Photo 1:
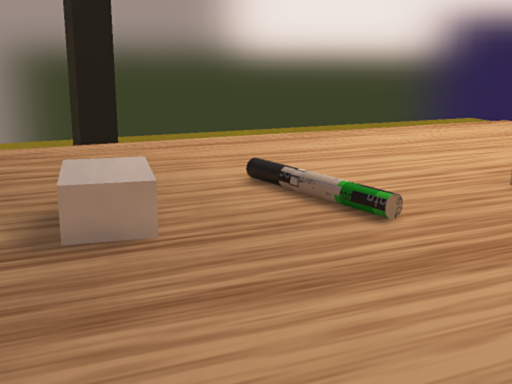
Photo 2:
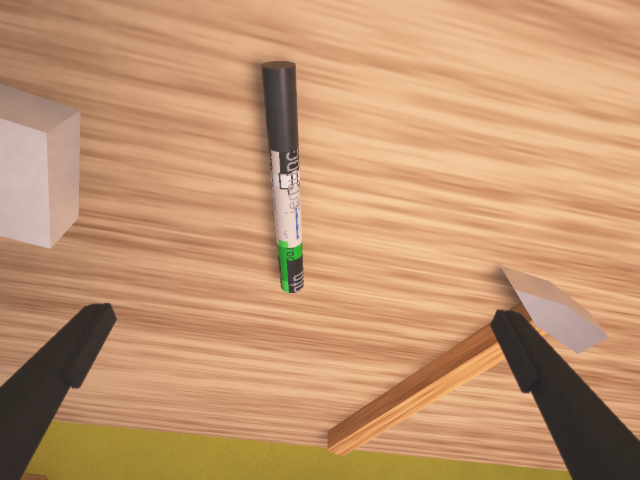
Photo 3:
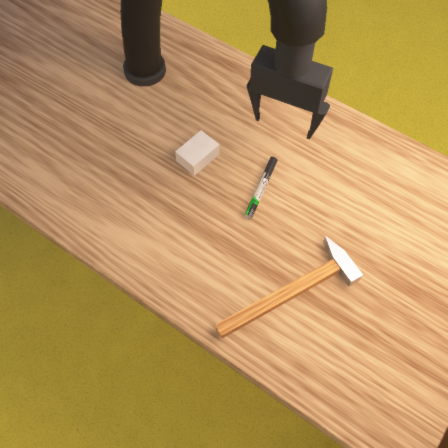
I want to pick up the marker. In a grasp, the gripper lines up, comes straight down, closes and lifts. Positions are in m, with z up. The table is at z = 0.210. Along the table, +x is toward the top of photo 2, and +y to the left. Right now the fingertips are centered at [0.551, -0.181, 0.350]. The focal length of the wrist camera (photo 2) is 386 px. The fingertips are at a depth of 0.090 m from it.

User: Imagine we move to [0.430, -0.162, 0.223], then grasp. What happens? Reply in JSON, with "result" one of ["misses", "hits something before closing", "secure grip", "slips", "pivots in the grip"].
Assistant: {"result": "misses"}

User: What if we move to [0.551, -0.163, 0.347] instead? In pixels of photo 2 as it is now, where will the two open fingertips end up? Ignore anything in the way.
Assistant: [43, 301] and [414, 307]
